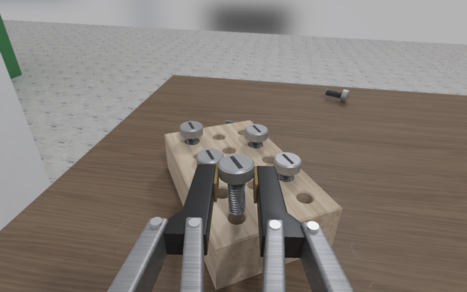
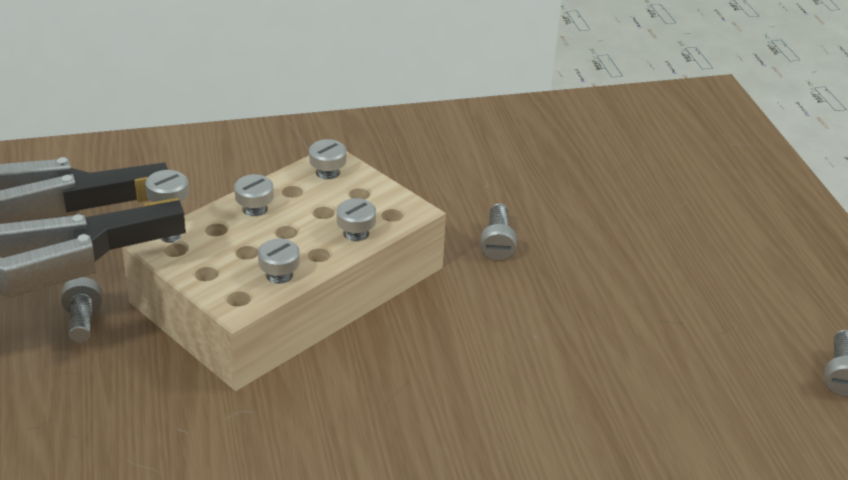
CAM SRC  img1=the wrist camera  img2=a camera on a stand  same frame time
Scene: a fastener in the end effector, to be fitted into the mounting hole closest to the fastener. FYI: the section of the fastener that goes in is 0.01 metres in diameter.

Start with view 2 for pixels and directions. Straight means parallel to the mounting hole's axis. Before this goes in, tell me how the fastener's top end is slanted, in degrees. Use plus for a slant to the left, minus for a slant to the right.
-2°
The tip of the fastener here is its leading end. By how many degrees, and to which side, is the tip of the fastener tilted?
2° to the left
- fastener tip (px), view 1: (237, 209)
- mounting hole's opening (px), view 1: (236, 216)
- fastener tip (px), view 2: (170, 237)
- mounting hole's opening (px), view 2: (175, 248)
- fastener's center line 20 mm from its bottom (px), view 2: (168, 202)
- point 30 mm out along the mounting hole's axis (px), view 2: (170, 197)
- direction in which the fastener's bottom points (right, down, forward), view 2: [-0.06, 0.82, 0.57]
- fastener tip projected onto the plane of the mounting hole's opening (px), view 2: (171, 249)
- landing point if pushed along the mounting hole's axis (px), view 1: (236, 218)
